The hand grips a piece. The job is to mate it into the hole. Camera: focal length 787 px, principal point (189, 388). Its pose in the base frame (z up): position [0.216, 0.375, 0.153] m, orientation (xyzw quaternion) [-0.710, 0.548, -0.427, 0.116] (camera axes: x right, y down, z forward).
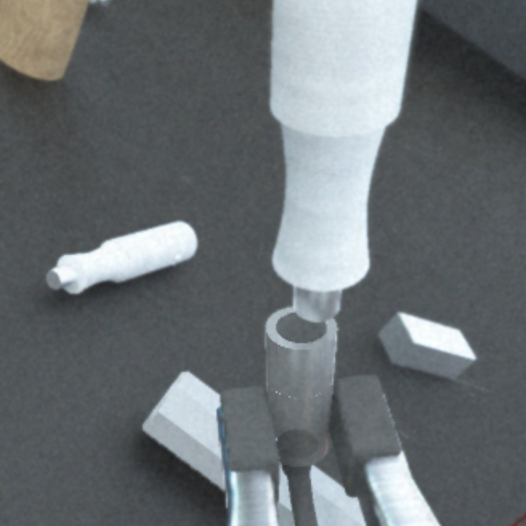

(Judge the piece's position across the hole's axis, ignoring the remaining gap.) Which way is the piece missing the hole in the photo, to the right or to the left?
It's missing it to the right.
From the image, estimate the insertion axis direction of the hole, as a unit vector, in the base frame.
[0.00, -0.54, -0.84]
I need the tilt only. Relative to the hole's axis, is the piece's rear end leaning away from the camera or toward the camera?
toward
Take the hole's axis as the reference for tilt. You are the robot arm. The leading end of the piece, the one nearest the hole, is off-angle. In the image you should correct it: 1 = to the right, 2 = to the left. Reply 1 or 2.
1
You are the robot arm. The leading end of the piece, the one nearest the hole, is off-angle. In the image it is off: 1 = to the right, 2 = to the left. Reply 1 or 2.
2
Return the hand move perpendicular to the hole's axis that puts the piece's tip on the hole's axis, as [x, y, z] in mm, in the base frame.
[0.0, 1.6, -1.0]
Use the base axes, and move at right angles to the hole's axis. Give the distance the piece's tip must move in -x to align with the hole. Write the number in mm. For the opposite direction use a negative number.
0.0
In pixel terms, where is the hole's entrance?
(301, 327)
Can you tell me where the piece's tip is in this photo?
(316, 307)
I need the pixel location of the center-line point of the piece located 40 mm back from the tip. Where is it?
(343, 8)
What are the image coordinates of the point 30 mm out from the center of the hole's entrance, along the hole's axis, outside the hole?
(308, 123)
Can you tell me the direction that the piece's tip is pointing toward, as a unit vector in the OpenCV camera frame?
[0.05, 0.69, 0.73]
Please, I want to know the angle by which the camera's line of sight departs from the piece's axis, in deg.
49 deg
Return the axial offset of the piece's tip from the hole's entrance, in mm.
3.3 mm
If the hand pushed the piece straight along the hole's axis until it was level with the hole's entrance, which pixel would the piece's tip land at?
(315, 326)
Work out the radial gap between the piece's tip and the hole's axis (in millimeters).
1.9 mm
